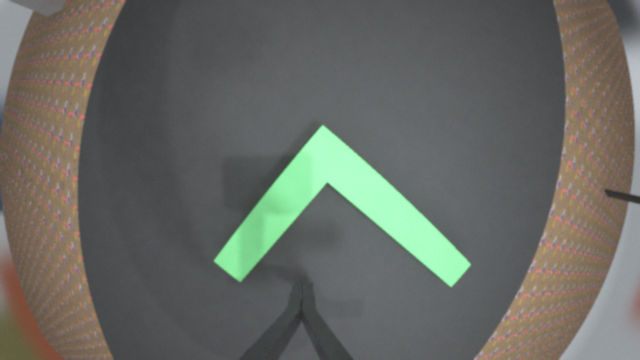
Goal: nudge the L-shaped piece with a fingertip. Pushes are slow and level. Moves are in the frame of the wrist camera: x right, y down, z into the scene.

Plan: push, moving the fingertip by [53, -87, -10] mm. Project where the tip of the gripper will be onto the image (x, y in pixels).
[384, 166]

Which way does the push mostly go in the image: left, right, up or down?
up

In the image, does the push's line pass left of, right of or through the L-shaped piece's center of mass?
Through it

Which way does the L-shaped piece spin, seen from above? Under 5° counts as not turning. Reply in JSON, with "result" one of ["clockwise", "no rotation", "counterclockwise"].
{"result": "no rotation"}

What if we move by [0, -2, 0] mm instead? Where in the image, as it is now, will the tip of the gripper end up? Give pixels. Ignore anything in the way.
[303, 286]

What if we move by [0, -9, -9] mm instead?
[302, 283]

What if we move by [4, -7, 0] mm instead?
[309, 280]
